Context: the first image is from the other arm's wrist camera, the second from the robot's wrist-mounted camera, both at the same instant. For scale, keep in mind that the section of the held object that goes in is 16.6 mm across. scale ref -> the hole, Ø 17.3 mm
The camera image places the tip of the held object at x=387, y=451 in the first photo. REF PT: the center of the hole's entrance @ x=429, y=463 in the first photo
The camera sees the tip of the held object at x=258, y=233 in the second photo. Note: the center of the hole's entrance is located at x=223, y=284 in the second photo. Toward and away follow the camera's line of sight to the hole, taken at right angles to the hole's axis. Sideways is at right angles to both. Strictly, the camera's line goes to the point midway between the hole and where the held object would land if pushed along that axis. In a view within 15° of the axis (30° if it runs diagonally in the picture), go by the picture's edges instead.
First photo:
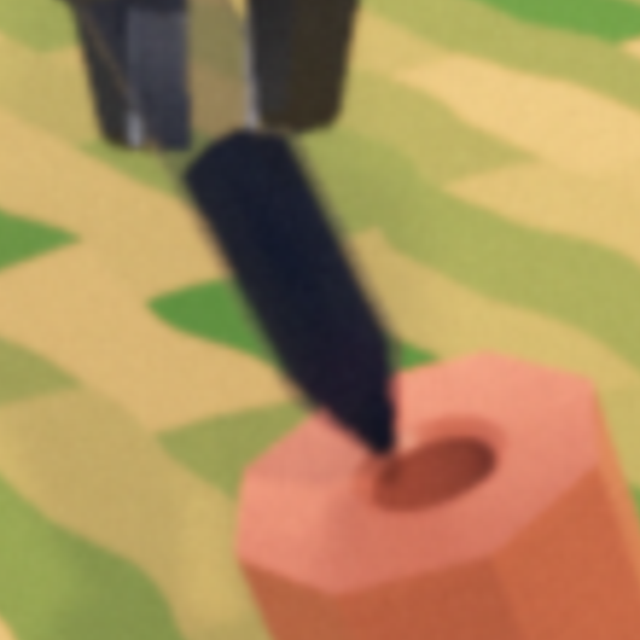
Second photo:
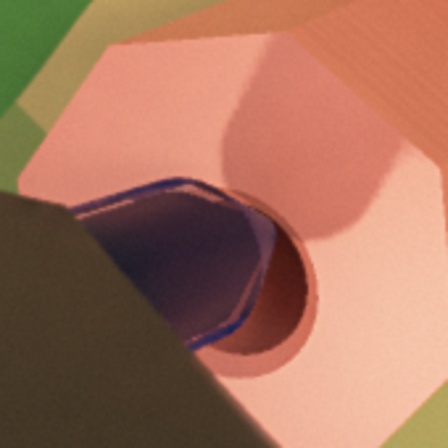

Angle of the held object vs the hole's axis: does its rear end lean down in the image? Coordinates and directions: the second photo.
No
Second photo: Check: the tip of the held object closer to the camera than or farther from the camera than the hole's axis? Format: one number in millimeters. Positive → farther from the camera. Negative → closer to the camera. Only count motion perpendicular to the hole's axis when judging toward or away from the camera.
-7
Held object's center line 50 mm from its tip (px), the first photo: x=225, y=141
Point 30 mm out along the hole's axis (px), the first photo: x=356, y=268
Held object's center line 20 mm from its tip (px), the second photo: x=157, y=272
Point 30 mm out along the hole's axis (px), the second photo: x=79, y=380
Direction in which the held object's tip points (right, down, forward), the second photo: [0.62, -0.21, 0.75]
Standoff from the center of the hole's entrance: 0 mm
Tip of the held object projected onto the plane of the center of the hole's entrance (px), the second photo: x=259, y=232
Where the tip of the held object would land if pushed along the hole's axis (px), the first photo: x=388, y=453
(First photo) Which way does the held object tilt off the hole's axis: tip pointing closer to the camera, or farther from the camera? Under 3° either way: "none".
none
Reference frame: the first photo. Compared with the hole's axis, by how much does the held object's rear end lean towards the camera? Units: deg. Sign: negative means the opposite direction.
1.2
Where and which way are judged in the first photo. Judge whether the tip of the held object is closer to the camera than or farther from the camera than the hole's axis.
Farther
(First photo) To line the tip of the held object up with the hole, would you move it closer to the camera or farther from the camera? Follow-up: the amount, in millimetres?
Closer, 6 mm
